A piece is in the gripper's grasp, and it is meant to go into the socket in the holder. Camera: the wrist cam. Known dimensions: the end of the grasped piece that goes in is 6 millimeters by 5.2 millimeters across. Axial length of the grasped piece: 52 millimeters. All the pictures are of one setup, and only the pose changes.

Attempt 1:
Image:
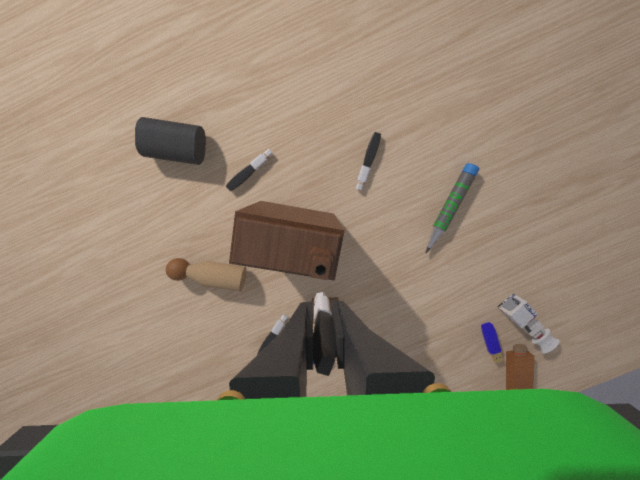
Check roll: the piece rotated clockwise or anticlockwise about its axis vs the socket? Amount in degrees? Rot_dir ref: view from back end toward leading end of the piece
8.9° clockwise

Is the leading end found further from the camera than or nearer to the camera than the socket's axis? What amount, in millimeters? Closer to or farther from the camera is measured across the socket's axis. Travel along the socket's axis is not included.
6.4 mm further

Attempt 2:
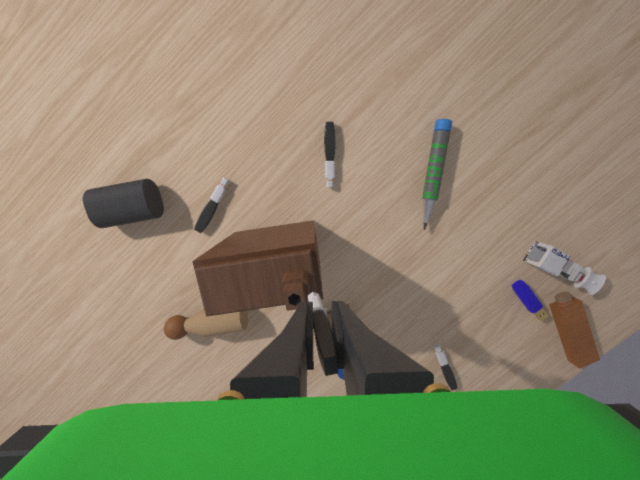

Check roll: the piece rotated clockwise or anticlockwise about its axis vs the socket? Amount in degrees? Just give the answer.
1.1° clockwise

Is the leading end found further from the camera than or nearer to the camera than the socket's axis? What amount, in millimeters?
1.8 mm nearer

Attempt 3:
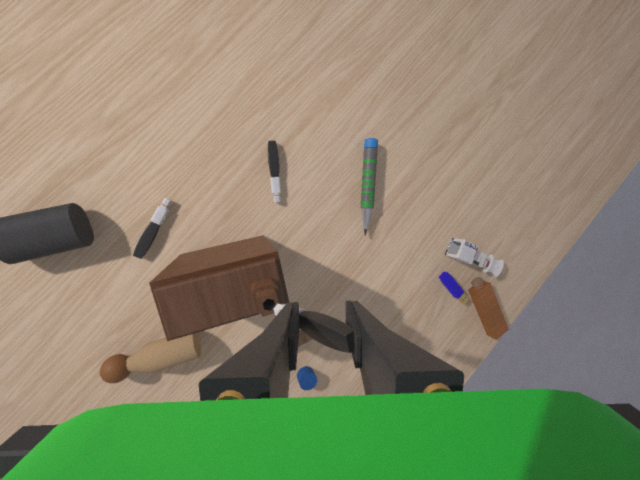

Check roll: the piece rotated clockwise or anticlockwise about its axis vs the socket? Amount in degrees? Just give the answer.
0.2° clockwise

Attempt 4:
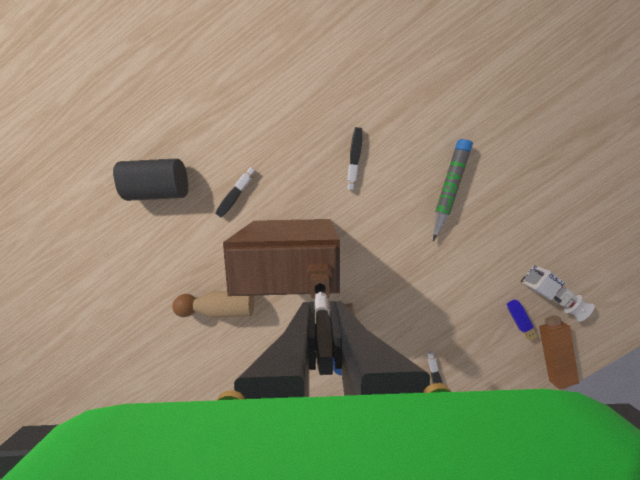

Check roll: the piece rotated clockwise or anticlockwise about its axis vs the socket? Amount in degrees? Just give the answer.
0.0°

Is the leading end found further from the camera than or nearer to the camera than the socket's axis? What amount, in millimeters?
0.0 mm

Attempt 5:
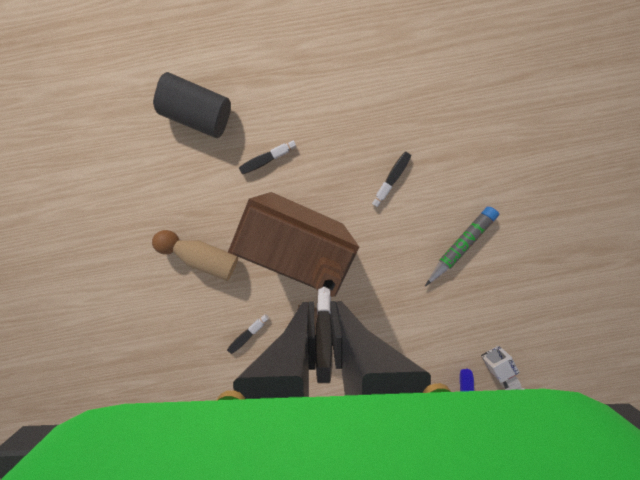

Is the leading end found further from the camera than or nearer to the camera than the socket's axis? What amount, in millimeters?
0.5 mm further
